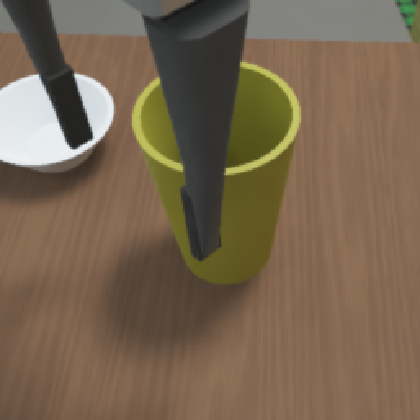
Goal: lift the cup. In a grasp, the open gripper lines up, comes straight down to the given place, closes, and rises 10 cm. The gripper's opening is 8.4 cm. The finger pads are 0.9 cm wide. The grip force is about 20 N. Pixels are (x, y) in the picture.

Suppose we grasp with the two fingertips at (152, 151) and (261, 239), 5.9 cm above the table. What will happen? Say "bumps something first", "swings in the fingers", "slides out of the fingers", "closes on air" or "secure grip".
secure grip
